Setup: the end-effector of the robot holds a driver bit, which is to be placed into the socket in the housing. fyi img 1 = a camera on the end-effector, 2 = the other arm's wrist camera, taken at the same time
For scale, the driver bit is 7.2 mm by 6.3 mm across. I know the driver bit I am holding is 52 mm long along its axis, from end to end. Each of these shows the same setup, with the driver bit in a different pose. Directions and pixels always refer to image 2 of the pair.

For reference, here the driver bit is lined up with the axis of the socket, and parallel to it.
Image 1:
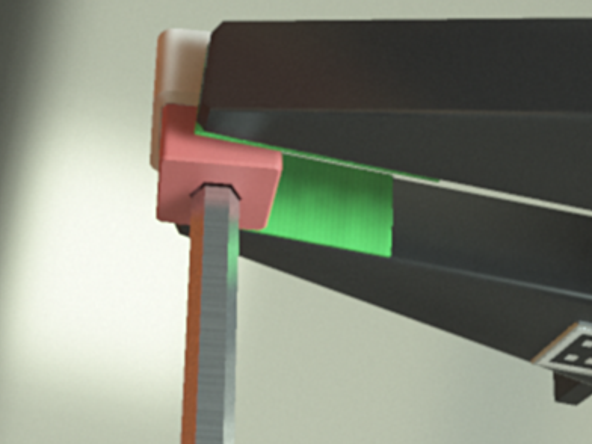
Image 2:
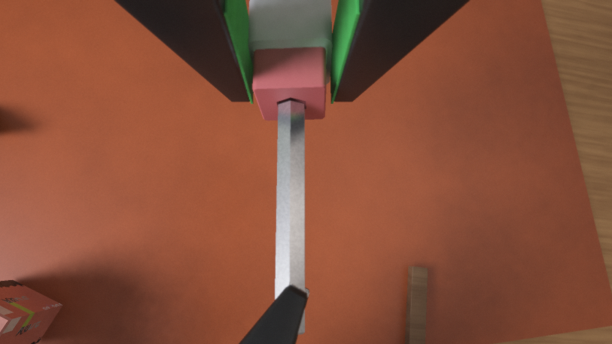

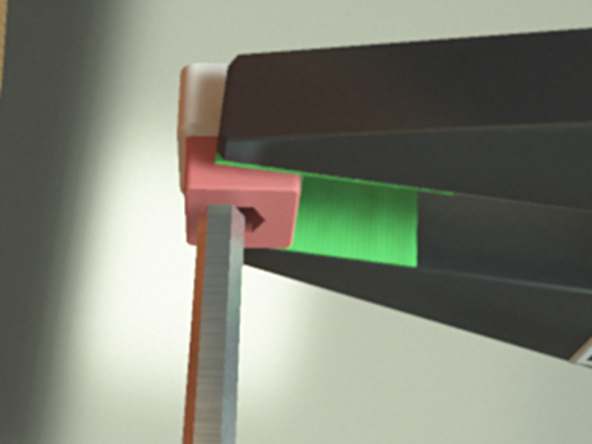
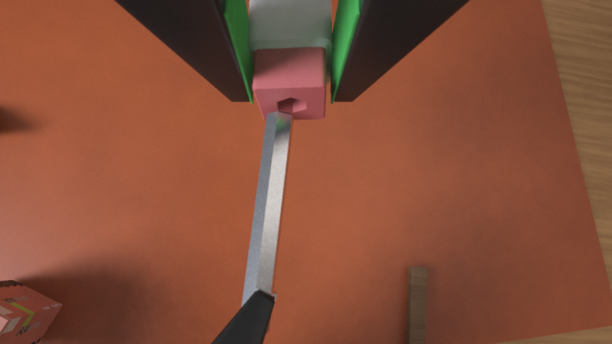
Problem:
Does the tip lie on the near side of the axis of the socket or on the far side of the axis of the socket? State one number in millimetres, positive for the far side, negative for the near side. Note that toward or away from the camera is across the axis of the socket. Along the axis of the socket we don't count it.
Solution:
3
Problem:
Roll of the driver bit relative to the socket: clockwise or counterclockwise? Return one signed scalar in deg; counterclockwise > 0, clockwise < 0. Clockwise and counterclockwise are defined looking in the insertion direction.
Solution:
3
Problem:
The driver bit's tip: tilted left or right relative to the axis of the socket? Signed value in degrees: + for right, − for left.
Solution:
6
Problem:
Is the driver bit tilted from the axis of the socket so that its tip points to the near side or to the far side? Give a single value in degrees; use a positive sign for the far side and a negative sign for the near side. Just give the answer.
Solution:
-2
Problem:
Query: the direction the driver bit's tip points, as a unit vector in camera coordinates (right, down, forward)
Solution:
[0.11, -0.97, 0.20]
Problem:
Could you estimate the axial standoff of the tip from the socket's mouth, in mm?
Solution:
1 mm

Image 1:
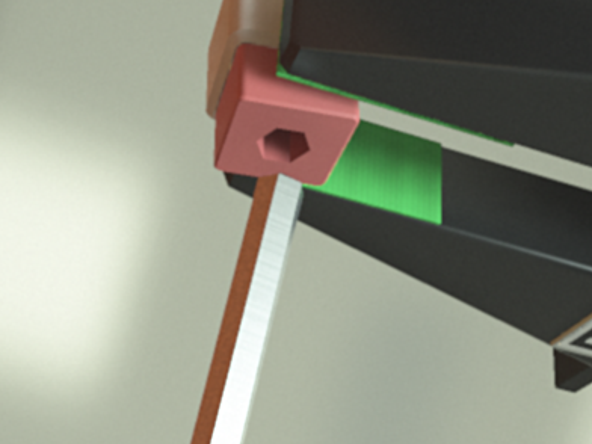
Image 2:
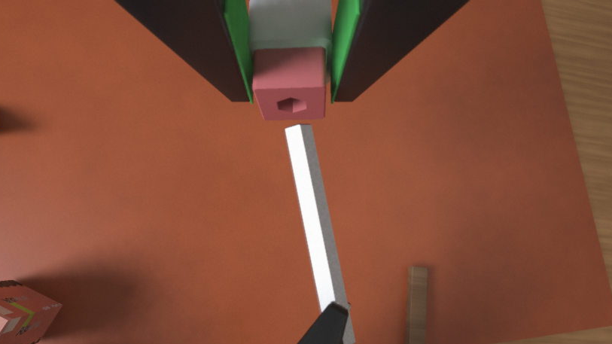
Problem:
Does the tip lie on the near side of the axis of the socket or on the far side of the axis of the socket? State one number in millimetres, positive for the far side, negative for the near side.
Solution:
0
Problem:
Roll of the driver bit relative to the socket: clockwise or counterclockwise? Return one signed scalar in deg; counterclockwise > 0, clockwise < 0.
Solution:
-10
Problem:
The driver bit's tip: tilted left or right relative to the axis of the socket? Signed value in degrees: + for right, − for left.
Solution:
-11
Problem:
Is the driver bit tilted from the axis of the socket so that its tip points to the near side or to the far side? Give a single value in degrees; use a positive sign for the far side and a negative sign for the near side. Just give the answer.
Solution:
-9
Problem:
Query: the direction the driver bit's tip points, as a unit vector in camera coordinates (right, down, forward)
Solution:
[-0.19, -0.98, 0.06]
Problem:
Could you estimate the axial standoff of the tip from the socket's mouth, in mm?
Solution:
6 mm

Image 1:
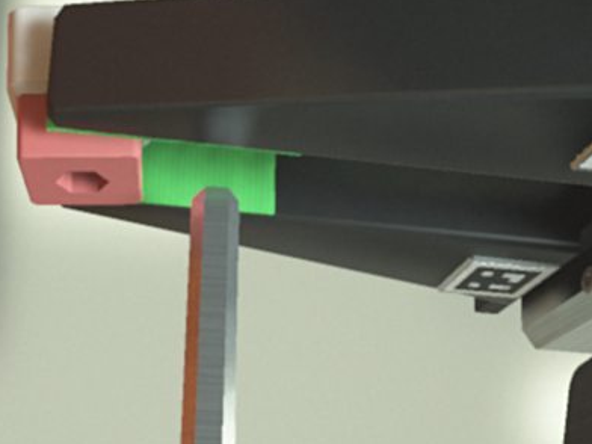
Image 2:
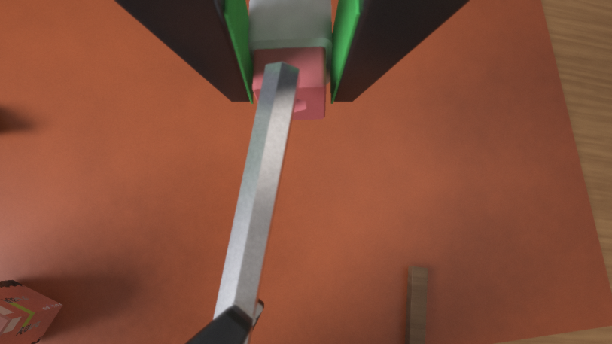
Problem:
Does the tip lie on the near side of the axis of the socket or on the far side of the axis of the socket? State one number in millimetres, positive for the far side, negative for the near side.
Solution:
-20
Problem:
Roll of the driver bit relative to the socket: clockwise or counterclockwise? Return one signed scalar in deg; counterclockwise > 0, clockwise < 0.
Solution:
-1
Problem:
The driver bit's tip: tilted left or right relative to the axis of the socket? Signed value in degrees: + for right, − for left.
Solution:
10
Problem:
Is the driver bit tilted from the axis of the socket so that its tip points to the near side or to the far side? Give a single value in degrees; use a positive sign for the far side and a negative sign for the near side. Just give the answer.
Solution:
-5
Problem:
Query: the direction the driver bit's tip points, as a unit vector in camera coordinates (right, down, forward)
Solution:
[0.18, -0.97, 0.14]
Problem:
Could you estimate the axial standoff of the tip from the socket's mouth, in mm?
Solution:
3 mm

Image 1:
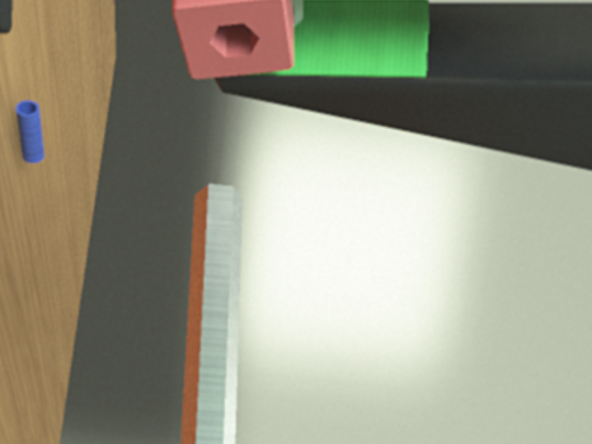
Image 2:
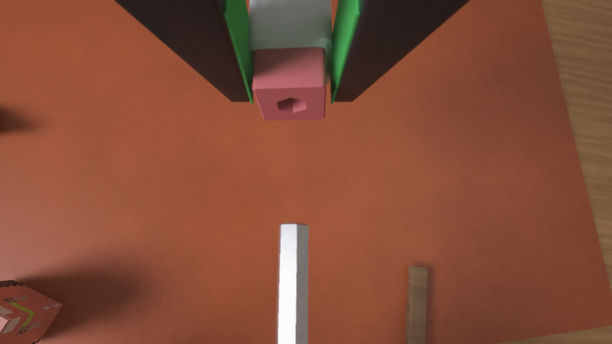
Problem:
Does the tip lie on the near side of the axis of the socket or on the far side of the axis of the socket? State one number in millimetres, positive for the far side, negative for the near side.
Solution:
2
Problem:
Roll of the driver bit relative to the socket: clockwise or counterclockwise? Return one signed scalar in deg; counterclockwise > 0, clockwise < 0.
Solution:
-16
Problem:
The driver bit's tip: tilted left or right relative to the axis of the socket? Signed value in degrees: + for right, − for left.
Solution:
1
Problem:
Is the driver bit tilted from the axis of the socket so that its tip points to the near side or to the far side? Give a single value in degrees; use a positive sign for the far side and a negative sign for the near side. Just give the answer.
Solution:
0
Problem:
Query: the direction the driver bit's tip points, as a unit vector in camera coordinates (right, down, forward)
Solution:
[0.02, -0.97, 0.22]
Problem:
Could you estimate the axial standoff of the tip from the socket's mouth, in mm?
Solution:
29 mm

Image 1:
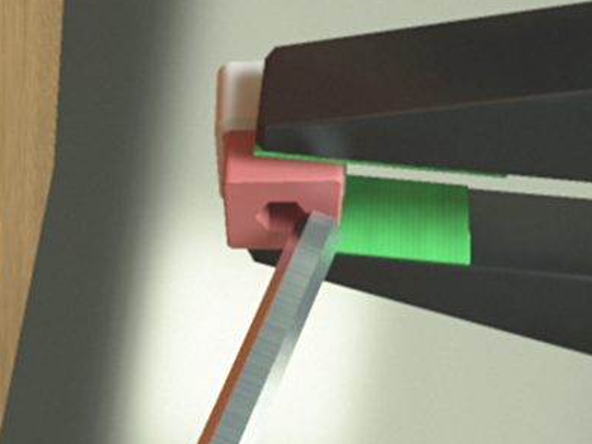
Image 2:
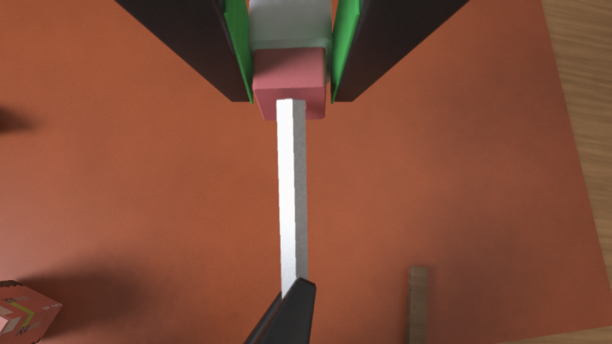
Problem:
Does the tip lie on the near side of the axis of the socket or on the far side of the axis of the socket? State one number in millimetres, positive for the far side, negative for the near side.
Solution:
-6
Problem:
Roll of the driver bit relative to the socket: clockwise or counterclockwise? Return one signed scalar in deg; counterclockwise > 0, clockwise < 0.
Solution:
-9
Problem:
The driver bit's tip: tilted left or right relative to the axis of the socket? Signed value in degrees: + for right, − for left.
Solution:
-2
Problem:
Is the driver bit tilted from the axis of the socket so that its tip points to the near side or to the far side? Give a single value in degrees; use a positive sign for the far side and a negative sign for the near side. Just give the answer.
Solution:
-20
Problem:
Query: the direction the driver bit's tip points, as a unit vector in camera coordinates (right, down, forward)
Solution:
[-0.02, -0.99, -0.12]
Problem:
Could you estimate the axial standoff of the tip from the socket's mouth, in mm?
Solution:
1 mm
